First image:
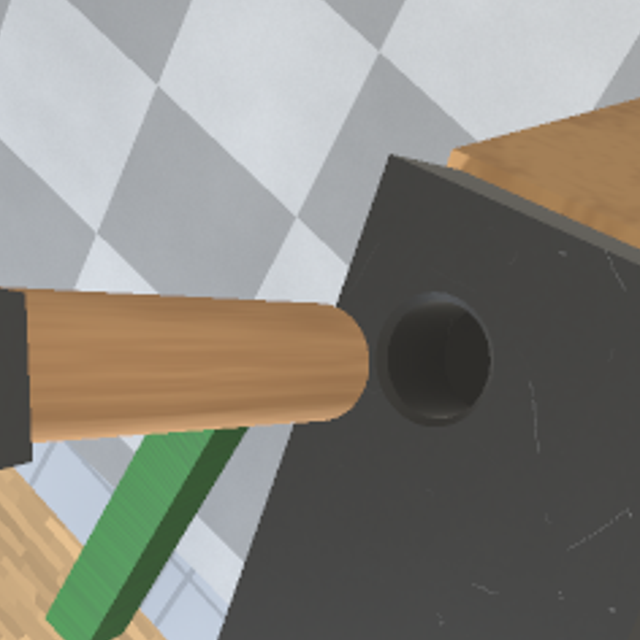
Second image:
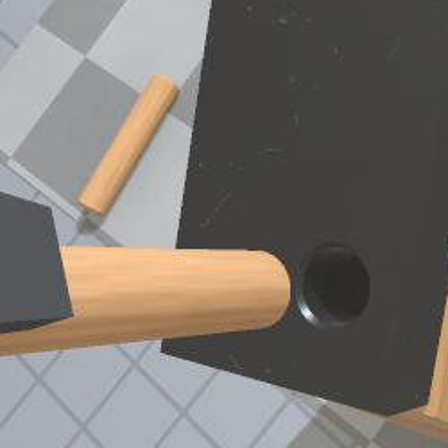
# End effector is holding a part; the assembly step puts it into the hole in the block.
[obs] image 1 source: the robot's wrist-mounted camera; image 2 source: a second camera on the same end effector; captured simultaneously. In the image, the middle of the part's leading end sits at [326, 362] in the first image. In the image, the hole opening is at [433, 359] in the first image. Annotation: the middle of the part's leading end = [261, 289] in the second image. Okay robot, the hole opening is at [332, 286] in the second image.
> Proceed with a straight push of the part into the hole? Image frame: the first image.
Yes. It's lined up and straight, so guide it straight in.
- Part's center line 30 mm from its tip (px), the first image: [60, 365]
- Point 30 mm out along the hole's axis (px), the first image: [234, 363]
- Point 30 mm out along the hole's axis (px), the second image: [201, 291]
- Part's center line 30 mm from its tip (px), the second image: [87, 296]
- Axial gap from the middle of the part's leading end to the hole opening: 1.8 cm
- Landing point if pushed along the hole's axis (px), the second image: [332, 286]
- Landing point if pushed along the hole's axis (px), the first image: [433, 359]
